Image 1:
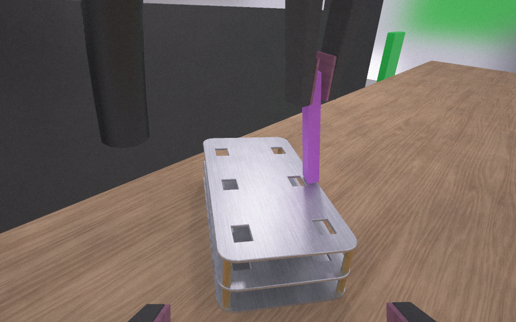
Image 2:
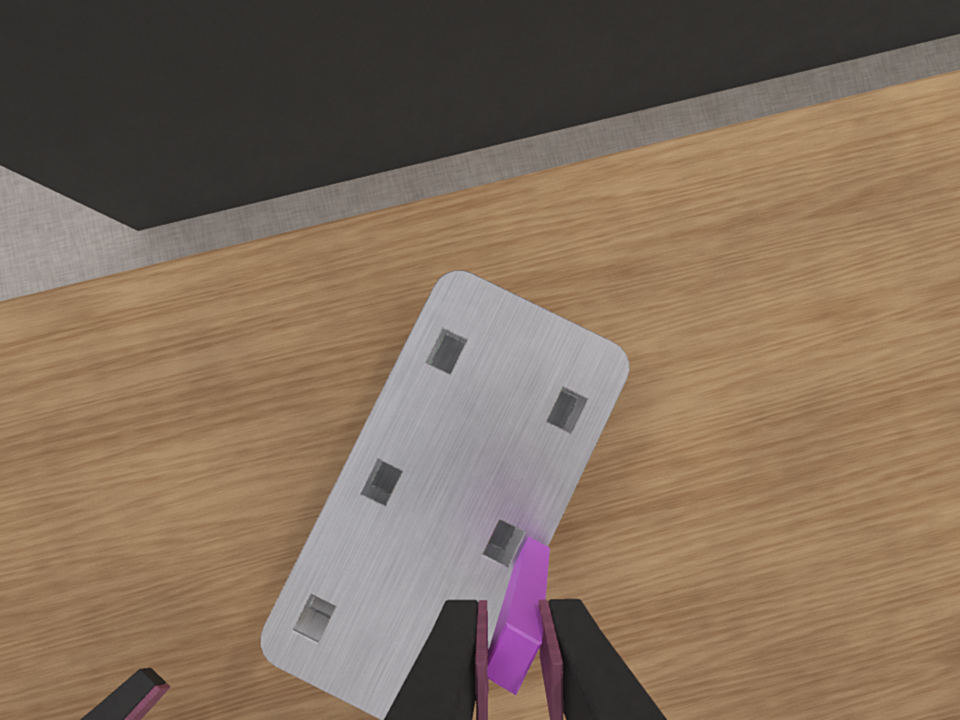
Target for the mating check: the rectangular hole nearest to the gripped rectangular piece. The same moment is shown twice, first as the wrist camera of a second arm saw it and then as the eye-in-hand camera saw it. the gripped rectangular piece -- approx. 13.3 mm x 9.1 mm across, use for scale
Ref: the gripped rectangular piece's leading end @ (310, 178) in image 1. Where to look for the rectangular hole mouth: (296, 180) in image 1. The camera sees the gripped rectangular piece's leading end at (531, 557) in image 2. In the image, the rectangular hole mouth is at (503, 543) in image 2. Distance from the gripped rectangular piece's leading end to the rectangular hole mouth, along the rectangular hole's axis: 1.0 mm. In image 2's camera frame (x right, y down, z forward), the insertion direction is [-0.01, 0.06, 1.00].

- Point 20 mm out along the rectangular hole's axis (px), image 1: (299, 158)
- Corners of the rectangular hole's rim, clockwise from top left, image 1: (287, 176), (300, 175), (306, 185), (292, 186)
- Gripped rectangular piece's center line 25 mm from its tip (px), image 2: (527, 576)
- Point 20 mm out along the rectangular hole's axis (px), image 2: (506, 559)
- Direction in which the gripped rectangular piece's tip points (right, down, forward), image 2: [0.15, 0.09, 0.99]
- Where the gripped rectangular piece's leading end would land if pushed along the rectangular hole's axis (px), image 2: (531, 556)
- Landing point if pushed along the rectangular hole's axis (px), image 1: (310, 179)
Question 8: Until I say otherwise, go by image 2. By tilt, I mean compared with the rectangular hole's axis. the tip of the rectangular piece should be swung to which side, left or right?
left
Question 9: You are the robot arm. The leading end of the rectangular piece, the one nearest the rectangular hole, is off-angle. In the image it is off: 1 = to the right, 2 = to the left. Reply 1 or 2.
1
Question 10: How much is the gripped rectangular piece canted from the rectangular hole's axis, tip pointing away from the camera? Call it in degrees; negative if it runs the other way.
4.0
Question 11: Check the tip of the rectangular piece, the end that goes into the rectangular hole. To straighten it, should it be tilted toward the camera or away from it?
Toward the camera
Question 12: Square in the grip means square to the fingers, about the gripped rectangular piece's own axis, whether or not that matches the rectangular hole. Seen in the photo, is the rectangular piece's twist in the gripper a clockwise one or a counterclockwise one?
It's a clockwise twist.
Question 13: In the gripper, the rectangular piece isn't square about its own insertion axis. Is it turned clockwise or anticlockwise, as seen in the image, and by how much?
clockwise, 27.6°
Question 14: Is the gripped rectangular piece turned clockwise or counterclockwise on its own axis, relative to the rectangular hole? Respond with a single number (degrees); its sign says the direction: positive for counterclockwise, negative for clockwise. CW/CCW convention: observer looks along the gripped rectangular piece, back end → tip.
-0.5
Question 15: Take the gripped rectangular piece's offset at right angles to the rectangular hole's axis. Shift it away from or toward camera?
Toward
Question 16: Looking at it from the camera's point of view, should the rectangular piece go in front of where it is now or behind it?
front
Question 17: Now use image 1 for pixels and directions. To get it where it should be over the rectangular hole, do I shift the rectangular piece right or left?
left
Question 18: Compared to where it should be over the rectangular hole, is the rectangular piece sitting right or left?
right
